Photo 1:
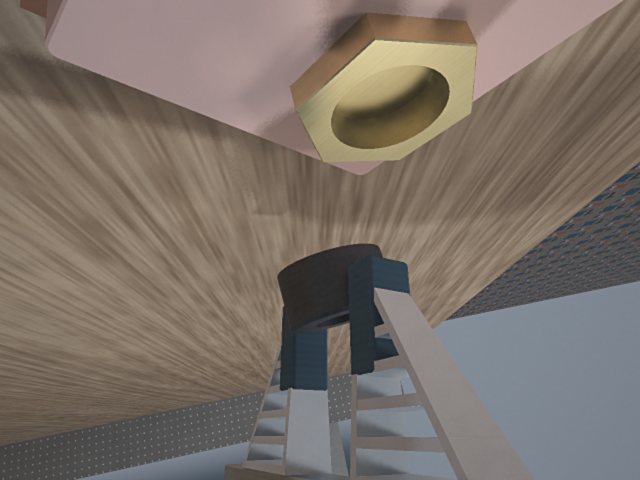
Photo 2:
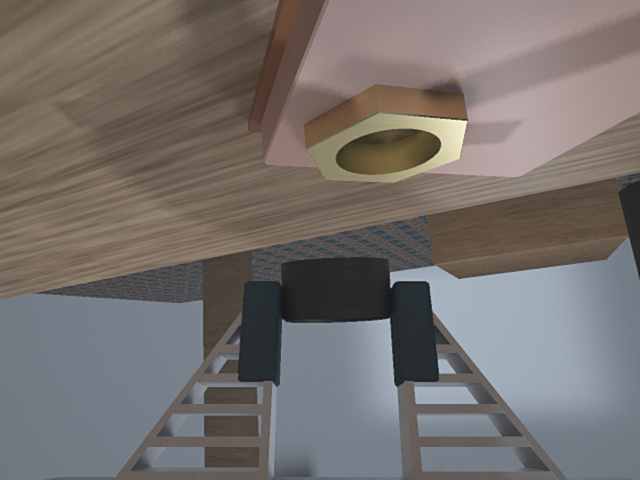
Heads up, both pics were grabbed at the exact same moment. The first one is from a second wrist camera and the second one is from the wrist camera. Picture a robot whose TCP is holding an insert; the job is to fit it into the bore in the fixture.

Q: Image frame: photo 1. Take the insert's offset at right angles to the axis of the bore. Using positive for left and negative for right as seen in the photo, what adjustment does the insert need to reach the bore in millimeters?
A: -26.9 mm
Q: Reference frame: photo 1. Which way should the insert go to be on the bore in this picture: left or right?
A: right
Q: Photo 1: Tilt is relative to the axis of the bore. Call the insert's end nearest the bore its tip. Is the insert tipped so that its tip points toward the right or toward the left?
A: Its tip points toward the left.
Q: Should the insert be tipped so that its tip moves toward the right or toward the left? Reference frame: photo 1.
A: Its tip should move toward the right.
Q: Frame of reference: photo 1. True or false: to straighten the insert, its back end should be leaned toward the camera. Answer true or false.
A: true
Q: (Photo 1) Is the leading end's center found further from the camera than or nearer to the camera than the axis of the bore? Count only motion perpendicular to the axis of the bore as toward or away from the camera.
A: further
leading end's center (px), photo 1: [328, 264]
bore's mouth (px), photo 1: [389, 112]
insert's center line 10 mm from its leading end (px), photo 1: [339, 300]
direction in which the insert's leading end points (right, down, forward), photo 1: [-0.27, -0.91, 0.30]
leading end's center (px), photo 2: [334, 262]
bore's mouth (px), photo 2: [387, 154]
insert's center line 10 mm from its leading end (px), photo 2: [336, 301]
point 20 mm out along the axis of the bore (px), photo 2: [394, 213]
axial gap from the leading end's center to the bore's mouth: 37.6 mm
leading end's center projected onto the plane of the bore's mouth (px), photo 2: [323, 132]
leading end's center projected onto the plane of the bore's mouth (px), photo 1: [303, 148]
